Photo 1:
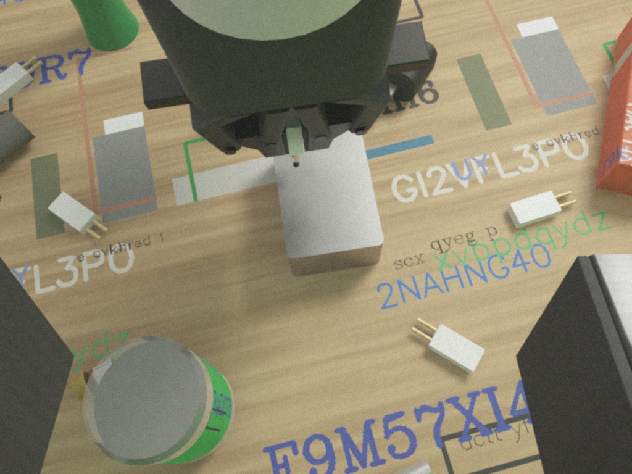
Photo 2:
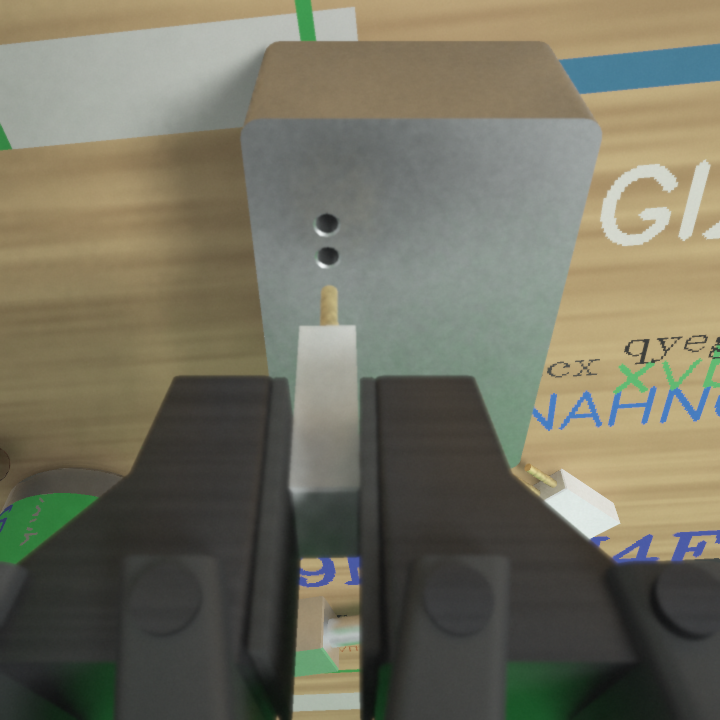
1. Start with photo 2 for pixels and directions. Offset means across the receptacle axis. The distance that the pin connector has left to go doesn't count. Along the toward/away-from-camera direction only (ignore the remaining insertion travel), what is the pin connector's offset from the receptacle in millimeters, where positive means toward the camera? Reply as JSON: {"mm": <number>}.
{"mm": -3.5}
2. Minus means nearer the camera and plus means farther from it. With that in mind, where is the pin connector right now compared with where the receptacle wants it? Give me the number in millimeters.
+3.5 mm
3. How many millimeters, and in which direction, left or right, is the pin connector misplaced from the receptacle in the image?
0.8 mm, right
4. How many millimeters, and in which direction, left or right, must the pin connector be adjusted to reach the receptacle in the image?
0.8 mm, left
